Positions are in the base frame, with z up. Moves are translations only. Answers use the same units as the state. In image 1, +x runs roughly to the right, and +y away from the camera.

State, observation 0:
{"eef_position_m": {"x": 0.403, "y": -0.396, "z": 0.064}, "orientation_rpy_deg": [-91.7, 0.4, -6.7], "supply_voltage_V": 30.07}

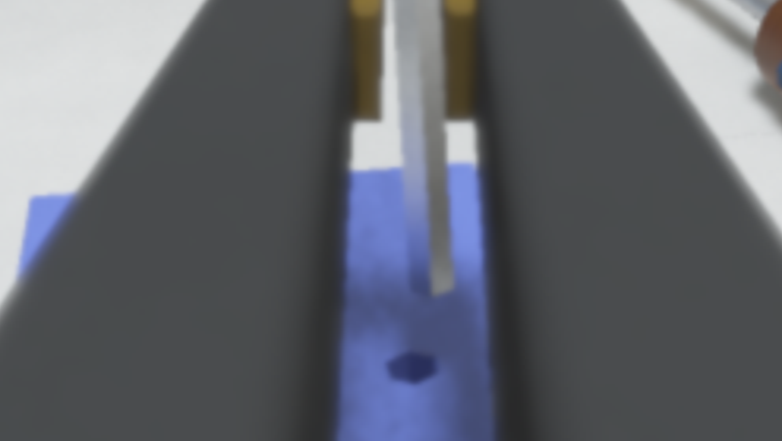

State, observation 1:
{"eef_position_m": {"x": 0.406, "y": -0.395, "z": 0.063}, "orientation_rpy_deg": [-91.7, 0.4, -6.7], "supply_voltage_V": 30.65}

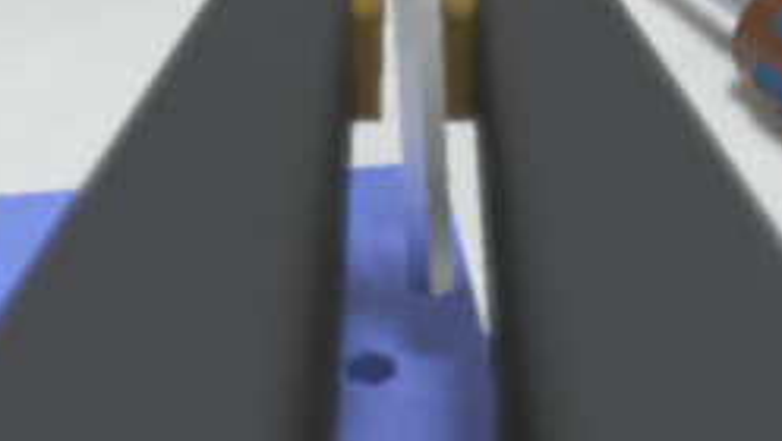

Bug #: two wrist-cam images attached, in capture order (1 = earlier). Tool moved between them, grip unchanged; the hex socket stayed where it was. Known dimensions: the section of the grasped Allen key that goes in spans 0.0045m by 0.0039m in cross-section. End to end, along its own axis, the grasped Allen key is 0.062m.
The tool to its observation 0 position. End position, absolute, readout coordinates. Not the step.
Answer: {"x": 0.403, "y": -0.396, "z": 0.064}
